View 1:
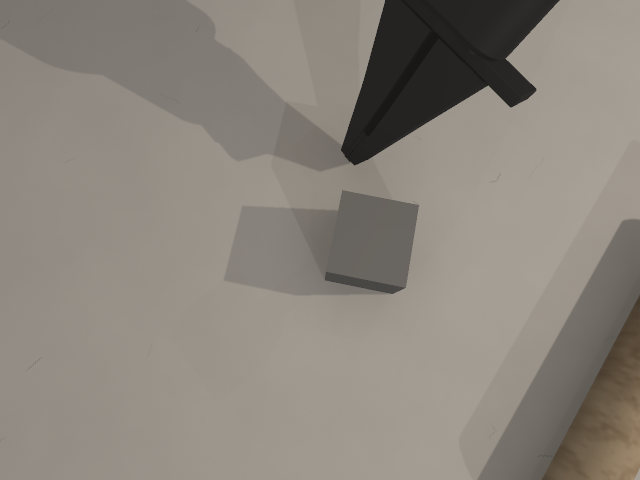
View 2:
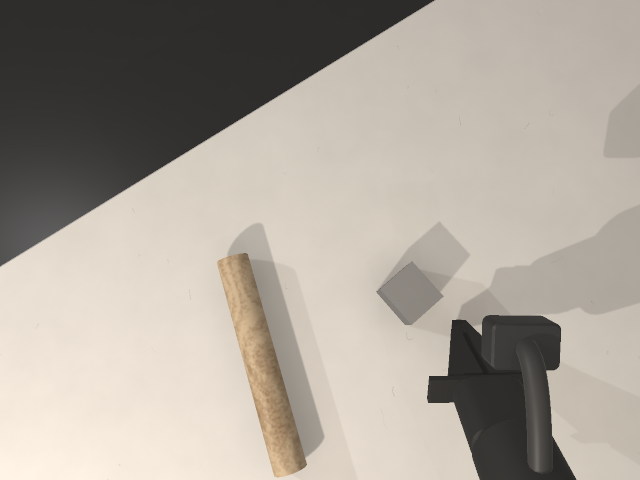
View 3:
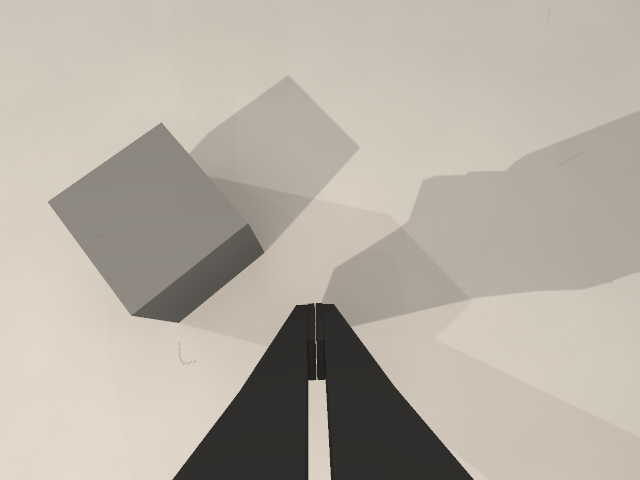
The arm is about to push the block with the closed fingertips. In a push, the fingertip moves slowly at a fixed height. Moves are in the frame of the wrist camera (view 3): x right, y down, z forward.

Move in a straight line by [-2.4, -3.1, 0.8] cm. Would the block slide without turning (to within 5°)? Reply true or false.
false

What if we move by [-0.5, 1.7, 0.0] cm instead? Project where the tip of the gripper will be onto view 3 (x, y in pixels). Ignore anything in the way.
[300, 372]

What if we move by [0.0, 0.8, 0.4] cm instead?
[316, 341]
